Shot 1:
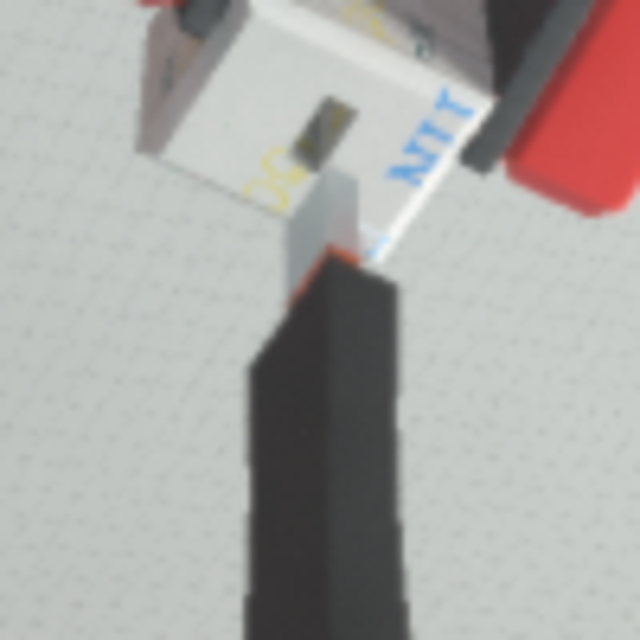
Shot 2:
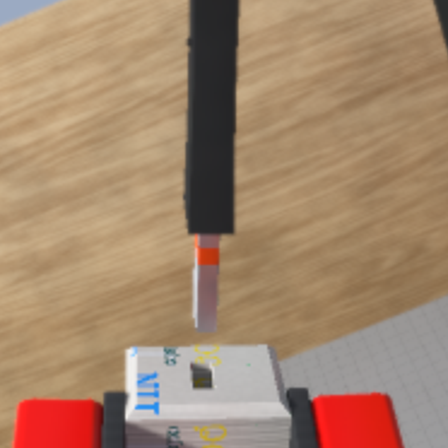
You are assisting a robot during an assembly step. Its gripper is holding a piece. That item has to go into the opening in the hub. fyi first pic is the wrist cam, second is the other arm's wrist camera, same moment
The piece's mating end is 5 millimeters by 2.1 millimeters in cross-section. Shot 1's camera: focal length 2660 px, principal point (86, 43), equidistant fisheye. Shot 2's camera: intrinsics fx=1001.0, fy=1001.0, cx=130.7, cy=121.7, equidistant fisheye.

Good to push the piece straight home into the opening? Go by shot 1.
Yes. It's lined up and straight, so push it straight in.
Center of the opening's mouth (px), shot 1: (321, 135)
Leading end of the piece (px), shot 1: (322, 200)
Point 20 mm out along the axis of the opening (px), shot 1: (324, 338)
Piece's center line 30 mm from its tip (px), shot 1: (322, 549)
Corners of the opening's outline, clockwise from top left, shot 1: (326, 94), (361, 111), (317, 175), (282, 159)
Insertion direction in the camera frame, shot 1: [0.07, -0.52, 0.85]
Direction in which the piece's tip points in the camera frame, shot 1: [0.07, -0.52, 0.85]
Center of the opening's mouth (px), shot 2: (202, 375)
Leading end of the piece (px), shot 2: (204, 321)
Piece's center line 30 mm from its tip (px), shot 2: (212, 42)
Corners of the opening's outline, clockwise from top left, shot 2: (190, 362), (211, 362), (215, 388), (192, 389)
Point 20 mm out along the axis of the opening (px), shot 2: (207, 207)
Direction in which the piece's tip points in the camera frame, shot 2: [0.00, 0.95, 0.31]
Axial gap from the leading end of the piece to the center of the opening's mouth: 7 mm
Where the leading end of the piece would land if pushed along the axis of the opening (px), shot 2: (202, 375)
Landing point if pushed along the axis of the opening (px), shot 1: (321, 135)
